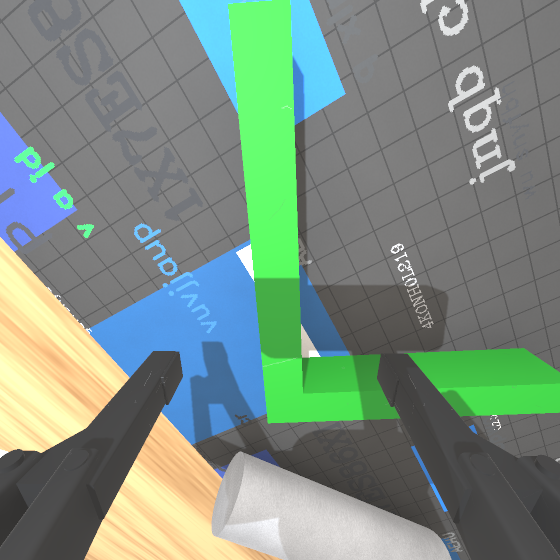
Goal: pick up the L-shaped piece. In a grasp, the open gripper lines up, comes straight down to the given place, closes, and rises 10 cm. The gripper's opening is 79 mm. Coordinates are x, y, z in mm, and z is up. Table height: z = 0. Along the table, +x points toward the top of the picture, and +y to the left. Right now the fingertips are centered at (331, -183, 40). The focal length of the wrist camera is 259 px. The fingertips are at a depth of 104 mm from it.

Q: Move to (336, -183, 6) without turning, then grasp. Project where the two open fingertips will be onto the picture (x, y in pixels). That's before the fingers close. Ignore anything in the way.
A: (204, 313) and (357, 314)

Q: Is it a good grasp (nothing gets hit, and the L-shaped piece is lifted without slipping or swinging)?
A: Yes
